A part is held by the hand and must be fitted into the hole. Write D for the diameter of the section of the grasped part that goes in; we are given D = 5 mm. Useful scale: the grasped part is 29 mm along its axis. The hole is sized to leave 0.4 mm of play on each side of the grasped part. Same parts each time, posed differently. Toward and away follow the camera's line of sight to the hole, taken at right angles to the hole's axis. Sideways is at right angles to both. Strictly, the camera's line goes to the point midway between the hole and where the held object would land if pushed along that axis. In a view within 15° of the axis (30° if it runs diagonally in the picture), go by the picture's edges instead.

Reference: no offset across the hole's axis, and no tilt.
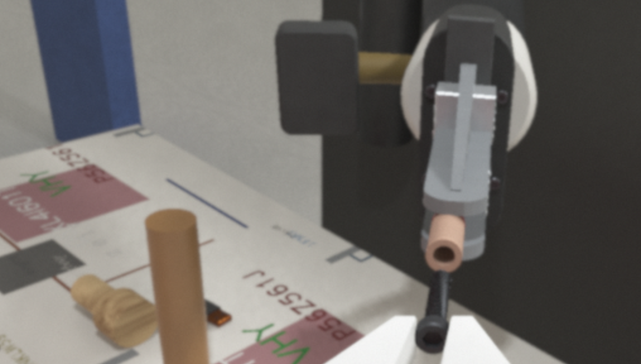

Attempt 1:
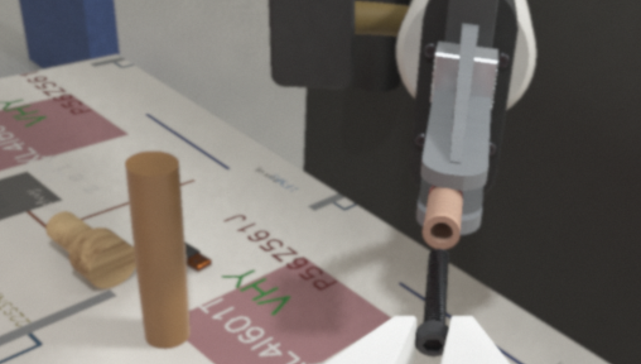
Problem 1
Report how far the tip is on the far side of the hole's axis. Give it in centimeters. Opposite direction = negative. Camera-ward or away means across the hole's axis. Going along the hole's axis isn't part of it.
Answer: 0.02
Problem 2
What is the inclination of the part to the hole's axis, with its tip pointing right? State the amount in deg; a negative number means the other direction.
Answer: -2
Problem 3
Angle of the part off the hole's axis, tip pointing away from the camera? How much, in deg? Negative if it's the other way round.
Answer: -12
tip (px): [438, 255]
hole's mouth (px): [441, 232]
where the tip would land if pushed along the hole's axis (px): [441, 233]
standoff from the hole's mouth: 1.16 cm

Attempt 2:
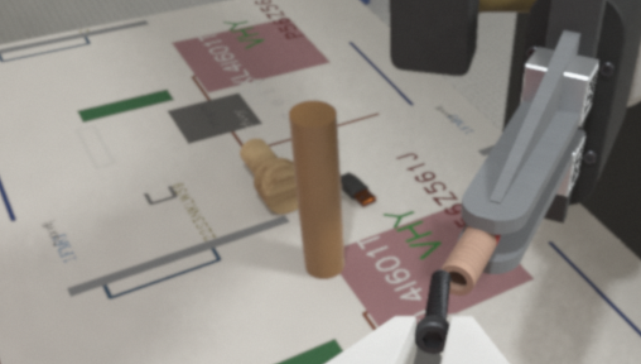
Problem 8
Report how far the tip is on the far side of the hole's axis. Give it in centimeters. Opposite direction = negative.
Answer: -0.25
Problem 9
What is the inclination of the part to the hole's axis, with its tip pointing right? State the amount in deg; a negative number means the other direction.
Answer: -11
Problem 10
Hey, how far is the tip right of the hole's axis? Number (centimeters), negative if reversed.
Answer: -0.35
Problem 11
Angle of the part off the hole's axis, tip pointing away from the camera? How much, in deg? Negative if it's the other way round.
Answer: 18
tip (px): [441, 278]
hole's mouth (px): [455, 280]
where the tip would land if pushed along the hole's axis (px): [447, 266]
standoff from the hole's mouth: 0.48 cm

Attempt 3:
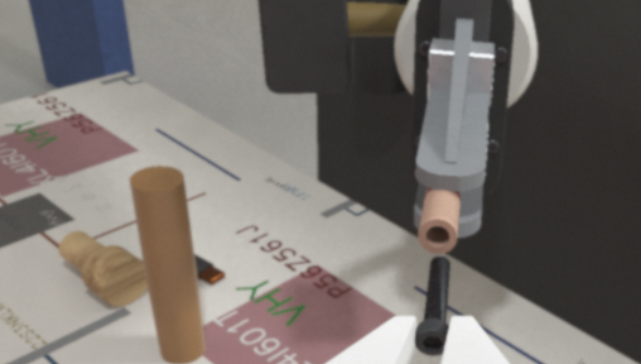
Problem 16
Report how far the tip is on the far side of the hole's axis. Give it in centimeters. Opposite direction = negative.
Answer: 0.55
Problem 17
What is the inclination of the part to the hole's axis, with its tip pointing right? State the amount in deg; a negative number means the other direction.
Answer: -1
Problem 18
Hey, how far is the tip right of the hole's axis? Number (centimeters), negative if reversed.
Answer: 0.15
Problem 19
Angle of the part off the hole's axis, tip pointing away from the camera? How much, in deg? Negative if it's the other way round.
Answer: -6
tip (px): [440, 263]
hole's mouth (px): [437, 236]
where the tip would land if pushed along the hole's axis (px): [441, 257]
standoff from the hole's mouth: 0.29 cm

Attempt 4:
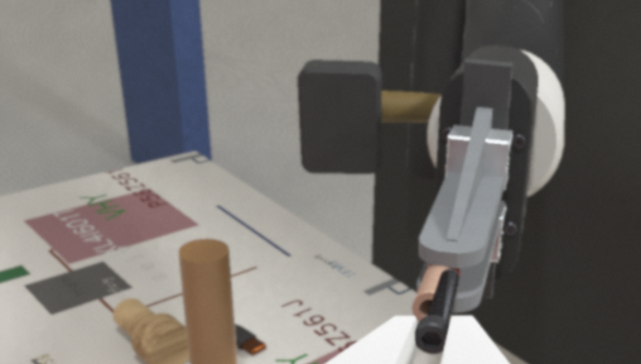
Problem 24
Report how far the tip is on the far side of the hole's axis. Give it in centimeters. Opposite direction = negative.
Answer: -1.08
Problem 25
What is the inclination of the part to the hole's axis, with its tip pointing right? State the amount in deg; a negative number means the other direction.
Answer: -1
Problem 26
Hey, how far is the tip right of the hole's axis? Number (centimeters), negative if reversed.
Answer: 0.20
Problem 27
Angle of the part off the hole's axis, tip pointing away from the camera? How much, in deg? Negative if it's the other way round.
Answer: -2
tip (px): [449, 277]
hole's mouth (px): [430, 309]
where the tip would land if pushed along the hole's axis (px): [450, 274]
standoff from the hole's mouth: 0.17 cm

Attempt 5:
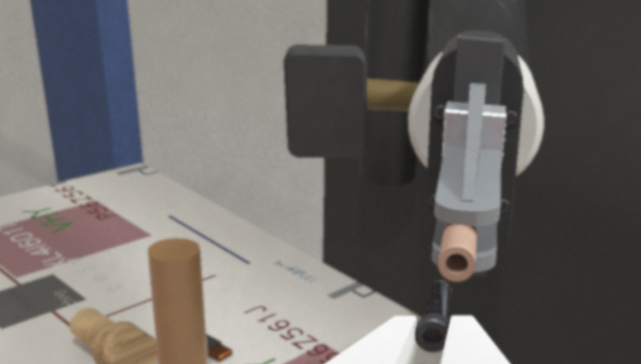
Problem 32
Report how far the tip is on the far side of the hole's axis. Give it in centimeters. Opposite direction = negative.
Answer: 0.38
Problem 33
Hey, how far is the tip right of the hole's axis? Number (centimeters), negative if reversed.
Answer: -0.30
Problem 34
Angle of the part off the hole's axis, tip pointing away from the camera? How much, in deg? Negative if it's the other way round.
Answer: 4
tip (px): [441, 289]
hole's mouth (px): [456, 264]
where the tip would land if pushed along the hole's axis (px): [442, 276]
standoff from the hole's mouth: 0.79 cm

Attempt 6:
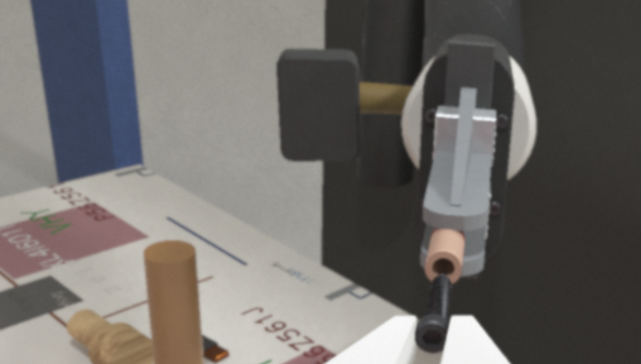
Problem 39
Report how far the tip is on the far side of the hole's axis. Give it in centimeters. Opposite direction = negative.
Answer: 0.02
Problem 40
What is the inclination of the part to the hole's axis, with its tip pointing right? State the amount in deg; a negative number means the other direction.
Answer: 0
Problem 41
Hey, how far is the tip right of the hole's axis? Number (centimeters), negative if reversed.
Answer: 0.02
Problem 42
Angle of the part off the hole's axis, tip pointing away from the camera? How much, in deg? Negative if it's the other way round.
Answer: 0
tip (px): [441, 283]
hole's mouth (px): [443, 268]
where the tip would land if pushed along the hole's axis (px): [444, 269]
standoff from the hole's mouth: 0.93 cm

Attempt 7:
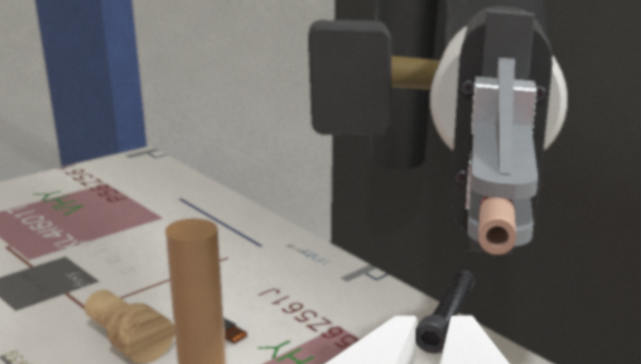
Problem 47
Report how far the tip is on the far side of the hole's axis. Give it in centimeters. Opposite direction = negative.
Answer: 0.81
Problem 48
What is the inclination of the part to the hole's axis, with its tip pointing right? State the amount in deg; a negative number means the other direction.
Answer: 12
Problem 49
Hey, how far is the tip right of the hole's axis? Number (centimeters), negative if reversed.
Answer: -0.75
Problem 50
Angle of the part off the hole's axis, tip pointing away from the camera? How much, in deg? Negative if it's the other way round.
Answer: -3
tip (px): [464, 279]
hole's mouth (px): [497, 236]
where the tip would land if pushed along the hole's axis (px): [466, 266]
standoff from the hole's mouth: 0.86 cm
